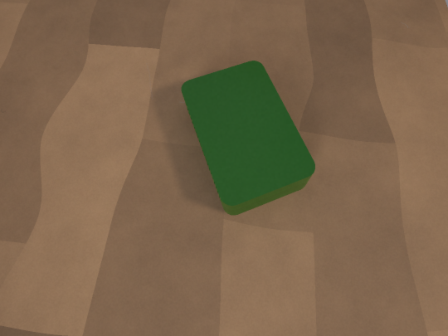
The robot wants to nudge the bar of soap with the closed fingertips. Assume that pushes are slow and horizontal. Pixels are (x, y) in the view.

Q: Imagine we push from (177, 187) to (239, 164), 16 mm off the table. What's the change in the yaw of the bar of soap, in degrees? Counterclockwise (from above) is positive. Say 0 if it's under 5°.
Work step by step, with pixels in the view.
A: In the view, it goes mostly right.
The center of mass is at (244, 134).
The push's line passes below the center of mass.
Pushing right, below the center of mass, turns it counterclockwise.
Answer: 10
